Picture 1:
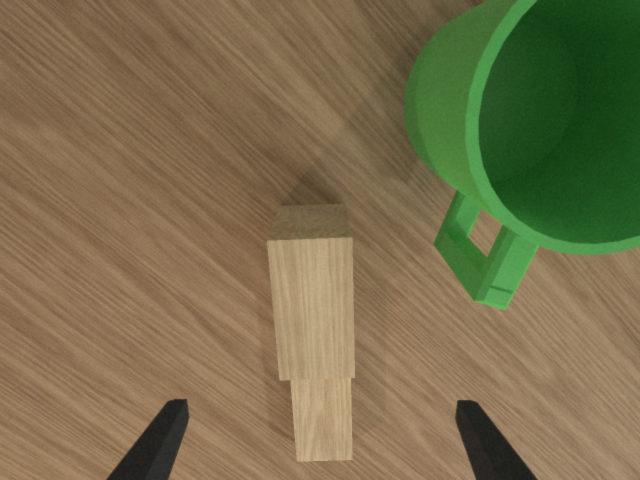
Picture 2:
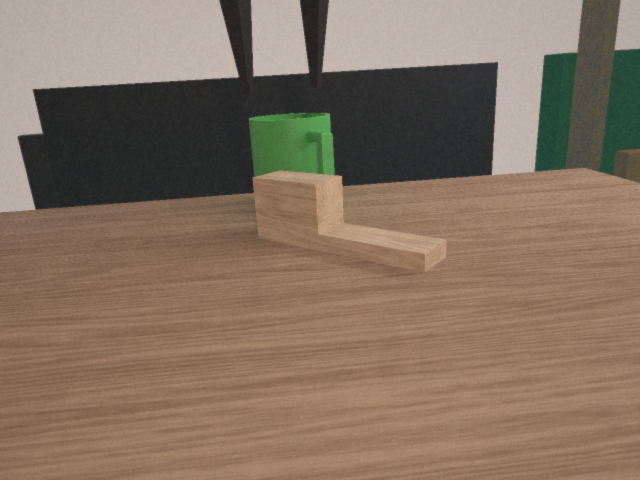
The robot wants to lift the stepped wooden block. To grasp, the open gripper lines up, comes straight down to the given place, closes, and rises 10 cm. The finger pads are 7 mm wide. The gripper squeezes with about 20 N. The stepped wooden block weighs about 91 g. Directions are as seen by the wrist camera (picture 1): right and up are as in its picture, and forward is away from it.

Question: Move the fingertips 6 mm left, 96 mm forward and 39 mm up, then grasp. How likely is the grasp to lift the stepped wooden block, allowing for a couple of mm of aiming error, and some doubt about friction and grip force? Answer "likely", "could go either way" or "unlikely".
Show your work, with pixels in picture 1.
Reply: Open fingertips: (237, 251) and (381, 251)
Their height above the table: 15 mm
Way in: clear.
The fingers overlap it by 37 mm from their tips.
Width at the pads: 33 mm
Once gripped, the pads press on it head-on.
Weight: about 91 g
Center of mass: (316, 317), 33 mm horizontally from the middle of where it's gripped
The pads can hold that.
Answer: likely

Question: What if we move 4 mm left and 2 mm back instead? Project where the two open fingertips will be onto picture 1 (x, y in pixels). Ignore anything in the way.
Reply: (168, 411) and (442, 412)

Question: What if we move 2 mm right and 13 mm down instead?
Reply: (195, 459) and (463, 460)
